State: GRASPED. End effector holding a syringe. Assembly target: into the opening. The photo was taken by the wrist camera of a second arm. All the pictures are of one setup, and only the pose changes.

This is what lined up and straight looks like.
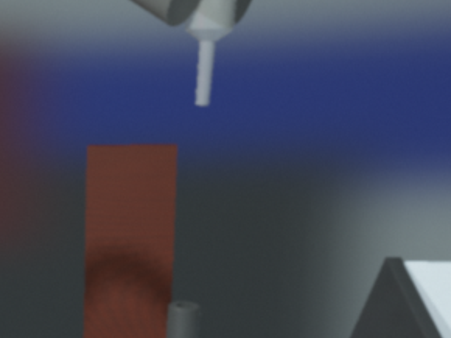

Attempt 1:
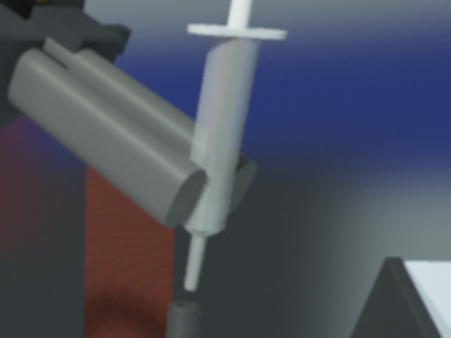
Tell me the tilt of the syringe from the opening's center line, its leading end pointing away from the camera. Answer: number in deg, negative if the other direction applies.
+4
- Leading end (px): (190, 288)

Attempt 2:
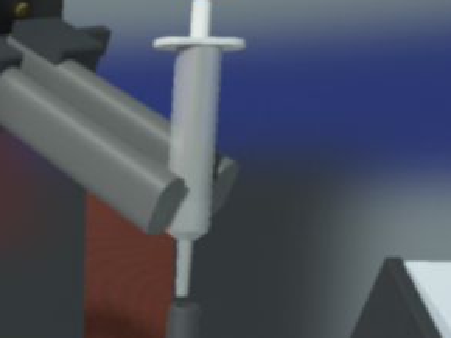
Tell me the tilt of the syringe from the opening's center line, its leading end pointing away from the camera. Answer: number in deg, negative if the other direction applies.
-8
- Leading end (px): (181, 295)

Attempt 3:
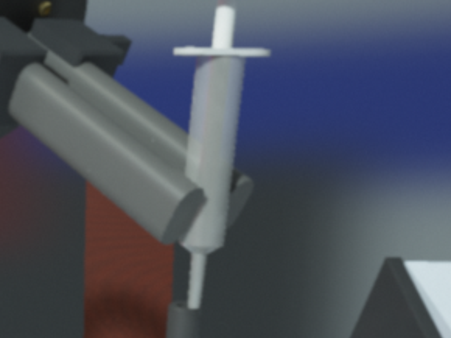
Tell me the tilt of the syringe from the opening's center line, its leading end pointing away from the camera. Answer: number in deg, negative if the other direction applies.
-1
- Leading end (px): (193, 307)

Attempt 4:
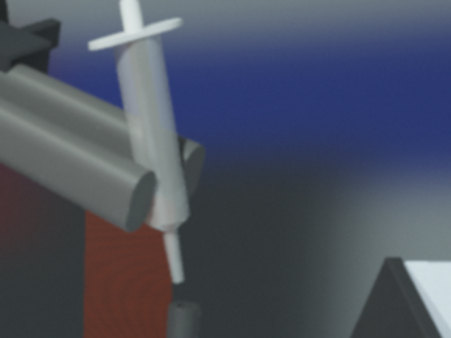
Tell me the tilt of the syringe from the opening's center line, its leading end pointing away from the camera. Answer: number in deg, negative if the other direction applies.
+6
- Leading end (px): (178, 280)
